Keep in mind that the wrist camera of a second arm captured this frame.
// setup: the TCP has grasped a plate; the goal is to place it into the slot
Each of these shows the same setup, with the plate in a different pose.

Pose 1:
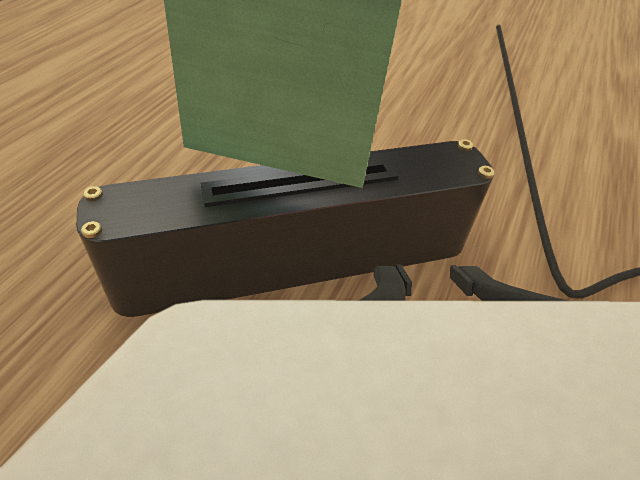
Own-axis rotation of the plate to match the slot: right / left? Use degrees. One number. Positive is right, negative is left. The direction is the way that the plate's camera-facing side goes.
29

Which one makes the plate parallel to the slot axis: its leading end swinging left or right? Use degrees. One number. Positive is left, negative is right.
-2
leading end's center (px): [273, 164]
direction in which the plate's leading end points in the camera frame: [-0.09, 0.67, 0.73]

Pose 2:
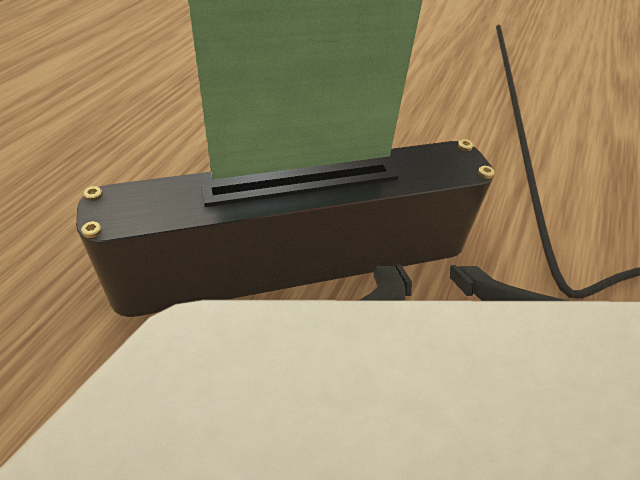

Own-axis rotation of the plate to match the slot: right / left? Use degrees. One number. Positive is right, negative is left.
0

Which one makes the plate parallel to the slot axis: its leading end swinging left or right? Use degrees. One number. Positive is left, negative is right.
0
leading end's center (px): [303, 164]
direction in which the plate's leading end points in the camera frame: [-0.06, 0.67, 0.74]

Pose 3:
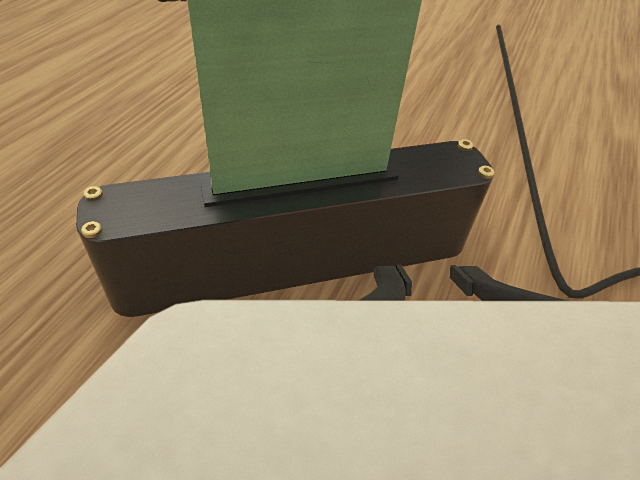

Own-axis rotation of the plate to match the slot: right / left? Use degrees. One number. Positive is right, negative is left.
0

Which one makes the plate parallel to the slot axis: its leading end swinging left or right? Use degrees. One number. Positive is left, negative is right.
0
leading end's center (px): [302, 178]
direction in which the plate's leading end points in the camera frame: [-0.06, 0.67, 0.74]

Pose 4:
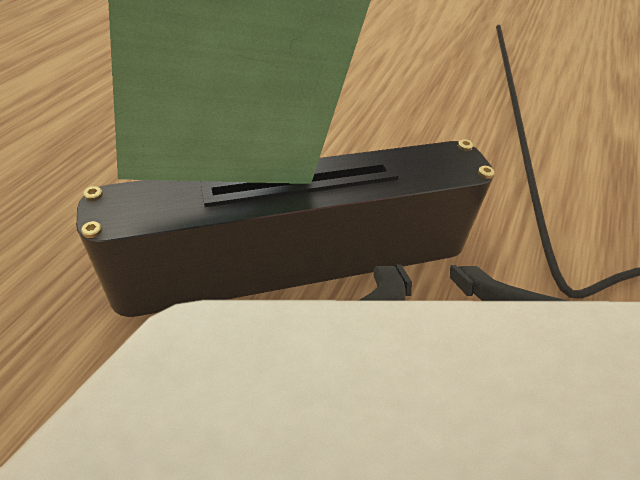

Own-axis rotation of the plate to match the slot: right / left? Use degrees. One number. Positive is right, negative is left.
1

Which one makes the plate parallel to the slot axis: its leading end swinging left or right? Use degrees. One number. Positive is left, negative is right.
-11
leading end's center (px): [220, 178]
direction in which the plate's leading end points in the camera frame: [-0.25, 0.66, 0.71]
